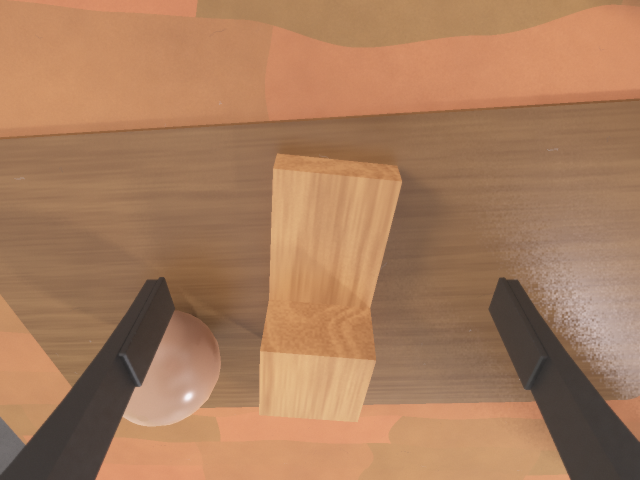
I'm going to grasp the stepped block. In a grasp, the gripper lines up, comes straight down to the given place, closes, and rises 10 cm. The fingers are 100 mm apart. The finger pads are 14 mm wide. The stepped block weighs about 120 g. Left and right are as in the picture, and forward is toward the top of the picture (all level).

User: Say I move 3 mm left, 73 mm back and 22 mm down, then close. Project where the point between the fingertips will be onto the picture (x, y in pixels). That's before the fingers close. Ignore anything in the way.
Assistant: (320, 373)

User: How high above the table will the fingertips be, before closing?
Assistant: 52 mm

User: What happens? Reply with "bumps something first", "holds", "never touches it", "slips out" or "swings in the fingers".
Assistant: never touches it

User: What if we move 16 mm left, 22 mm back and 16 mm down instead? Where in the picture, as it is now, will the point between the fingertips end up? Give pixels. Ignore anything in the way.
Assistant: (285, 305)

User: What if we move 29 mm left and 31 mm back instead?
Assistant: (247, 353)
